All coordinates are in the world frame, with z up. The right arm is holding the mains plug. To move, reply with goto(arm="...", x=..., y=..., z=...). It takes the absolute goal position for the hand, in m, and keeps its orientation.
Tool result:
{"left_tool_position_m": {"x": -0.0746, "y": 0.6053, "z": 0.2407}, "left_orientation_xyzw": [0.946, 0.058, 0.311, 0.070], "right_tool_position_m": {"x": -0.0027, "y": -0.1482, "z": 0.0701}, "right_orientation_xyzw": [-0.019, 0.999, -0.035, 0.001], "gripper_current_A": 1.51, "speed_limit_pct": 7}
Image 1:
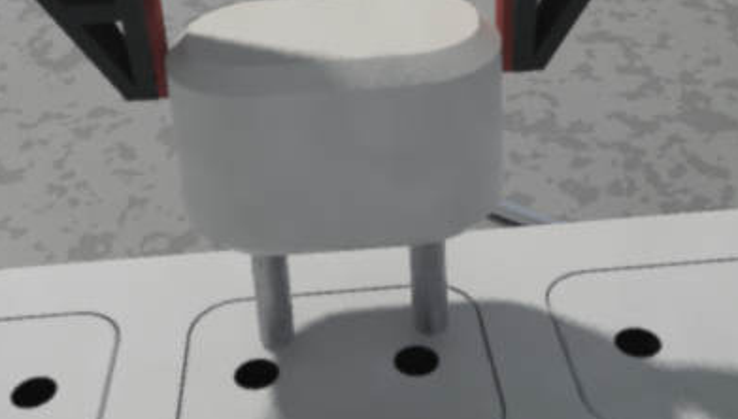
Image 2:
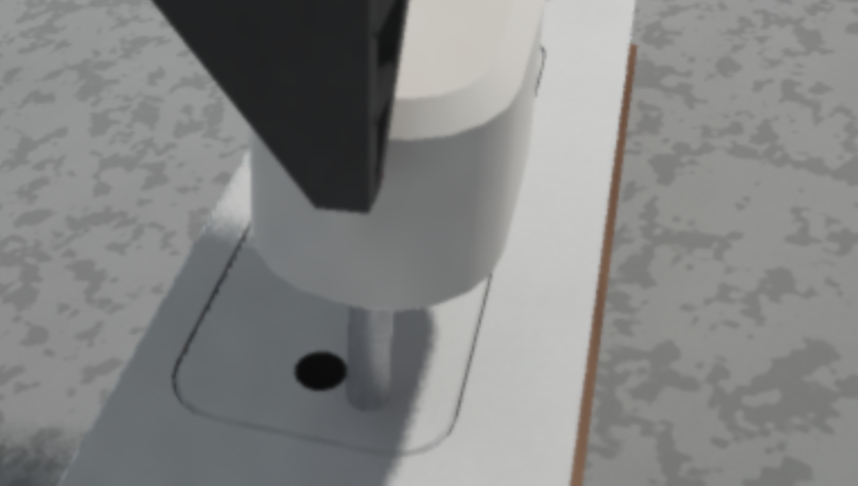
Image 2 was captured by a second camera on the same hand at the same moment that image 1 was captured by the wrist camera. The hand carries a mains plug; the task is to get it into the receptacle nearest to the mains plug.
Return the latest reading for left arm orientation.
[0.946, 0.058, 0.311, 0.070]

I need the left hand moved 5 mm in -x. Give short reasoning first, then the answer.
Now at {"x": -0.0746, "y": 0.6053, "z": 0.2407}
Move by {"x": -0.0050, "y": 0.0000, "z": 0.0000}
x: -0.0746 - 0.0050 = -0.0796
y: 0.6053 + 0.0000 = 0.6053
z: 0.2407 + 0.0000 = 0.2407
=> goto(arm="left", x=-0.0796, y=0.6053, z=0.2407)
